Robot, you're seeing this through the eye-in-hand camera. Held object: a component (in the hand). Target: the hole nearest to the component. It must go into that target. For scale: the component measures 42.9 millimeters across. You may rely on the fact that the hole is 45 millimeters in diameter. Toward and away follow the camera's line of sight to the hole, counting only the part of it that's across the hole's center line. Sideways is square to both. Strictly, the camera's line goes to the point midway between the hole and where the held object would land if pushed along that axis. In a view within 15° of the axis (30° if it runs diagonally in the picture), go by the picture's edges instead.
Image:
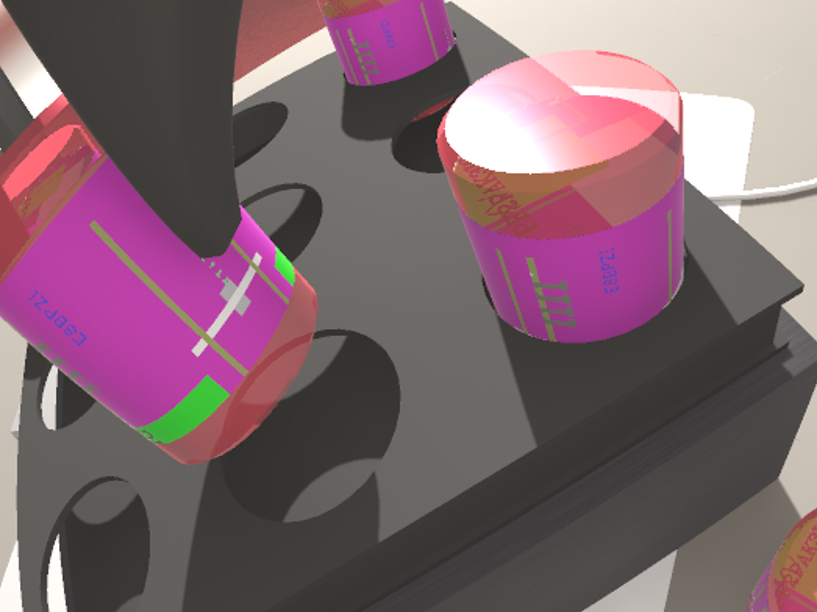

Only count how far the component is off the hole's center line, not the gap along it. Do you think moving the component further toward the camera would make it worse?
No
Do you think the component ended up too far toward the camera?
No
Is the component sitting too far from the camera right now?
Yes
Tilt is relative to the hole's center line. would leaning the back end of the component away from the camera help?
no
